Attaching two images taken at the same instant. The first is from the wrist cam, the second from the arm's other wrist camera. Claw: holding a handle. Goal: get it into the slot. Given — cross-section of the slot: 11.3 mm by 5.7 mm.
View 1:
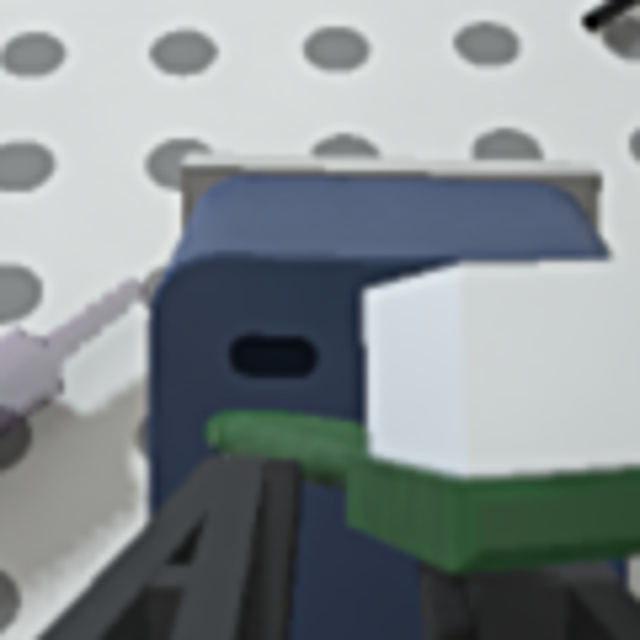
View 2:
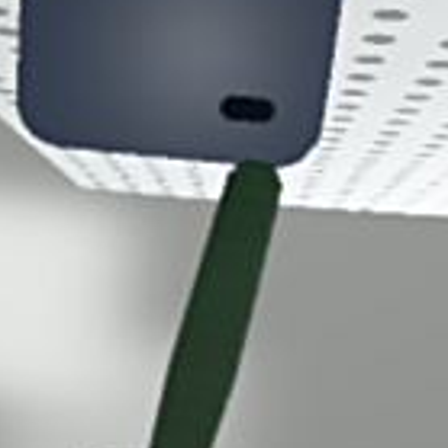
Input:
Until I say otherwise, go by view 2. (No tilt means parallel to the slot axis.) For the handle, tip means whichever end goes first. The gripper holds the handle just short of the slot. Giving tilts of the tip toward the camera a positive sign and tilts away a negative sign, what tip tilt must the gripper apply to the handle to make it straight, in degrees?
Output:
-16°
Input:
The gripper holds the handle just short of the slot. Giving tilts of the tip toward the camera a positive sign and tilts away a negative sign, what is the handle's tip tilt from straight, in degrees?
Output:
+16°
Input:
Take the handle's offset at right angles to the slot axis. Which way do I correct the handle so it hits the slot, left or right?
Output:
left
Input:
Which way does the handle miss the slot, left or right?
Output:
right
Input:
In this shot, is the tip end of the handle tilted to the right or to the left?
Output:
It's tilted to the right.
